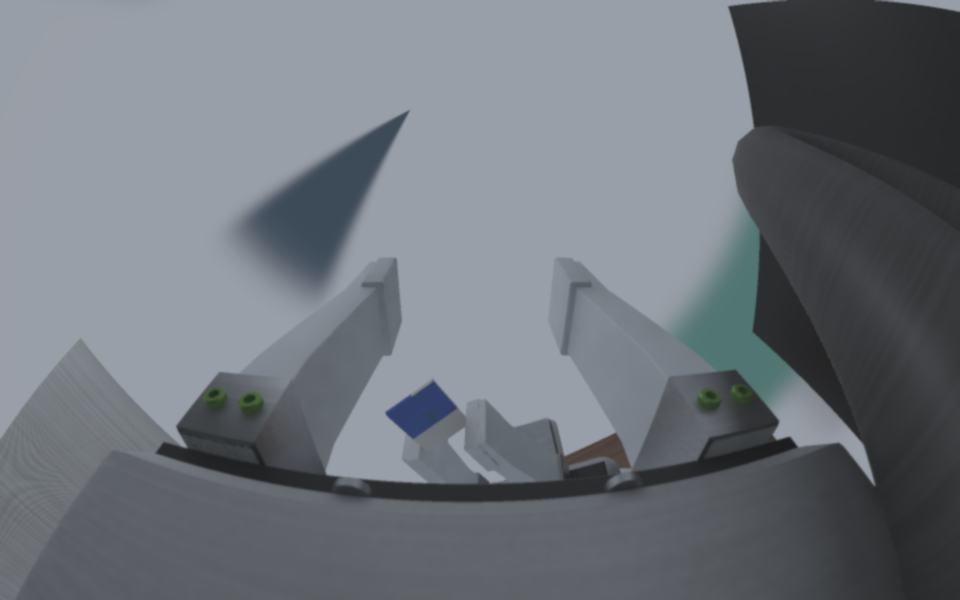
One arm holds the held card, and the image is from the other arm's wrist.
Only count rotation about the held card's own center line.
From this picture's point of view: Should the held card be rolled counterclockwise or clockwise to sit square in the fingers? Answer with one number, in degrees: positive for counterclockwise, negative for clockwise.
-27
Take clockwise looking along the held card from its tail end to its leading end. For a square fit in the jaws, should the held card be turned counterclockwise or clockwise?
Counterclockwise
